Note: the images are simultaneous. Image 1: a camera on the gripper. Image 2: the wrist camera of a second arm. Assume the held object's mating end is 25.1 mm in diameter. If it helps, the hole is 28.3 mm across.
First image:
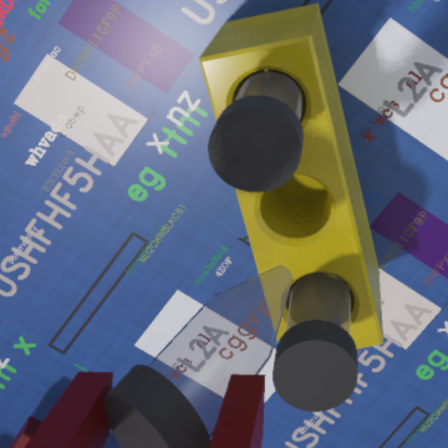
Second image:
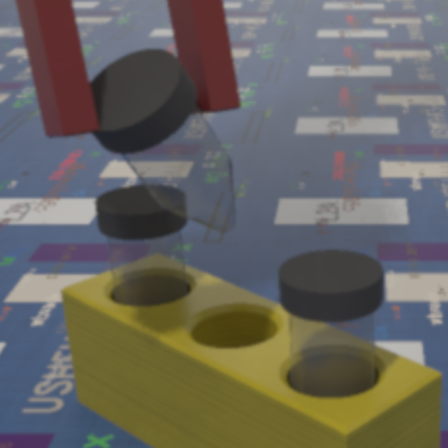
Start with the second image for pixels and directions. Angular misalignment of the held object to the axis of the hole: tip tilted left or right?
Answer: Right

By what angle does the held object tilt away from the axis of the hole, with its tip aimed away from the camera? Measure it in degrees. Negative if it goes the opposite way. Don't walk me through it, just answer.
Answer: +25

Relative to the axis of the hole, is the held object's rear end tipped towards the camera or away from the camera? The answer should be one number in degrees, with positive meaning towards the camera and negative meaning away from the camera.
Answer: +25
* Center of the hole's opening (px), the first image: [295, 209]
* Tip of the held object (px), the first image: [285, 273]
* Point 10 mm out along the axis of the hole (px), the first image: [292, 225]
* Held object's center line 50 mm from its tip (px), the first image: [170, 411]
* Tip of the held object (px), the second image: [226, 224]
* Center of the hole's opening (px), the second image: [234, 324]
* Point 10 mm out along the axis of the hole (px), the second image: [232, 297]
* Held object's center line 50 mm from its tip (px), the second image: [146, 113]
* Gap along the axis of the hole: 35.4 mm
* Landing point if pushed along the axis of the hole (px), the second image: [233, 325]
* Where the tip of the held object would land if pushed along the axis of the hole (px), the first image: [295, 209]
